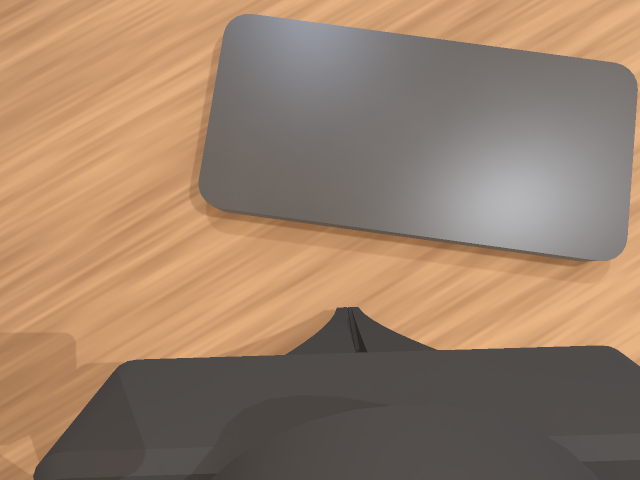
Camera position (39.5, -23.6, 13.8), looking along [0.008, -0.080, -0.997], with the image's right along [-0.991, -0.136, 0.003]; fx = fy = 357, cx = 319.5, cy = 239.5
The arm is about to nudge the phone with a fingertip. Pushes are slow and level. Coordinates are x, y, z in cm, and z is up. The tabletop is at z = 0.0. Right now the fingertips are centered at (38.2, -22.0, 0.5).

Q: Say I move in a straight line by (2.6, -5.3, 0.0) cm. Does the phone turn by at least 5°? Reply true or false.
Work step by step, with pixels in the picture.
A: The push goes from (347, 315) to (297, 166).
In the picture, it goes mostly up.
The center of mass is at (417, 138).
The push's line passes left of the center of mass.
Pushing up, left of the center of mass, turns it clockwise.
Answer: true

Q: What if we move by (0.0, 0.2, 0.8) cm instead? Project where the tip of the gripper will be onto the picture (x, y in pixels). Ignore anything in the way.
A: (348, 324)

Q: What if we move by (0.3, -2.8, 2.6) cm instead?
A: (355, 233)
